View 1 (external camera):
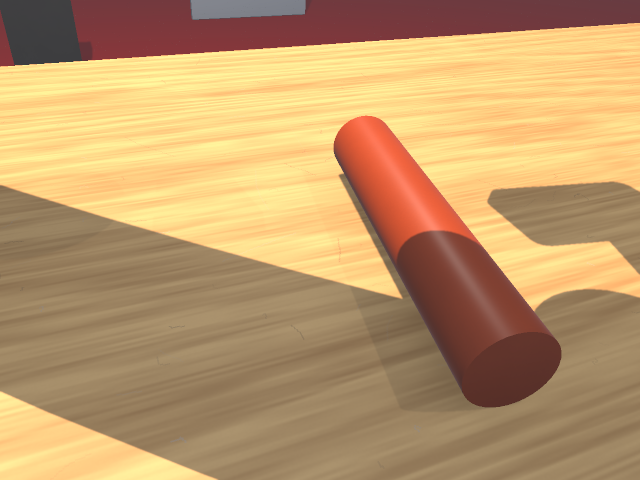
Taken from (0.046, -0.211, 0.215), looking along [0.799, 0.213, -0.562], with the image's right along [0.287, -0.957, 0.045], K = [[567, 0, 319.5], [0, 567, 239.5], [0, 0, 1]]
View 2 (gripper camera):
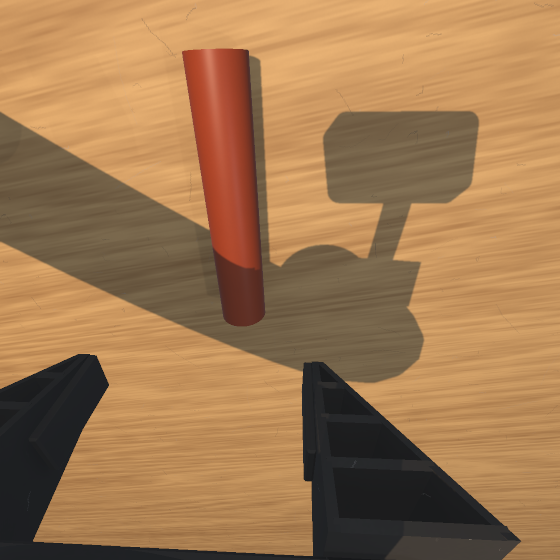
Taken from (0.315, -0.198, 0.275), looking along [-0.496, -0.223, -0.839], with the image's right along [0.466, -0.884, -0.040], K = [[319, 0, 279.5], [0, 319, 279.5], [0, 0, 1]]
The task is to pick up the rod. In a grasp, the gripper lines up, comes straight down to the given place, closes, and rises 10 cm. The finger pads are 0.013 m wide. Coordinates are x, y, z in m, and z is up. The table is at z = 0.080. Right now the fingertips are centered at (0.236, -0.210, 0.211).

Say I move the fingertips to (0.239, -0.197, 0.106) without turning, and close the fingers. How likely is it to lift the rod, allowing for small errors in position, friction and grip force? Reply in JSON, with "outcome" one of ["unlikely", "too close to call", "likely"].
{"outcome": "unlikely"}
